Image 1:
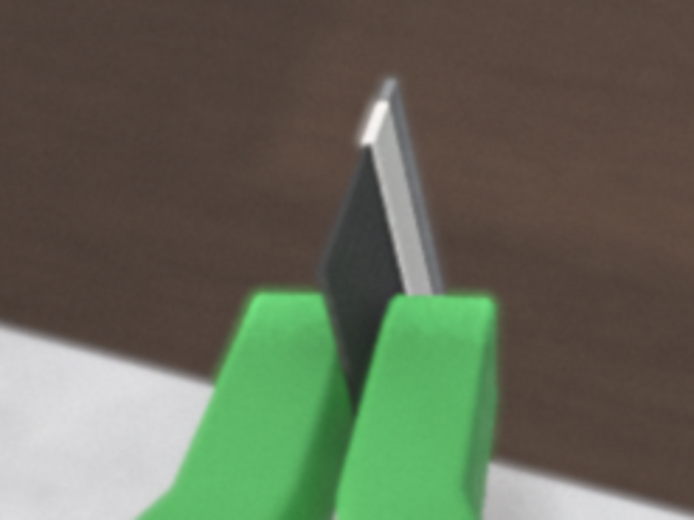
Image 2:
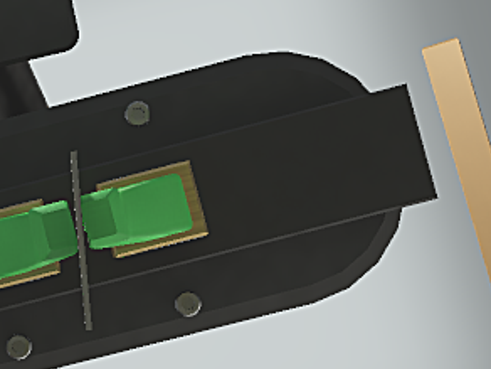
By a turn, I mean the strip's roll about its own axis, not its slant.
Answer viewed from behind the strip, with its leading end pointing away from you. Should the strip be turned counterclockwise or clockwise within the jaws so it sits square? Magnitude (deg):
clockwise, 10 deg
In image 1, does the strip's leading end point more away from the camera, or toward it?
away
